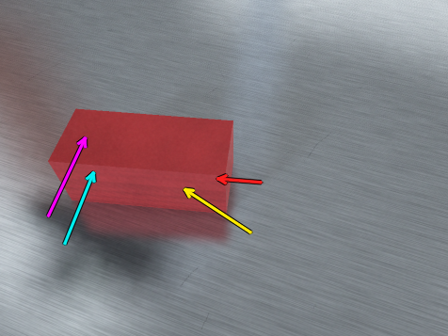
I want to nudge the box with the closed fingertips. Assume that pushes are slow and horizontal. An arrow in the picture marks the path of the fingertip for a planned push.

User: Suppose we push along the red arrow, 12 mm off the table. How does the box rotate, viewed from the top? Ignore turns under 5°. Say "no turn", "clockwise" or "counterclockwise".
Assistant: no turn
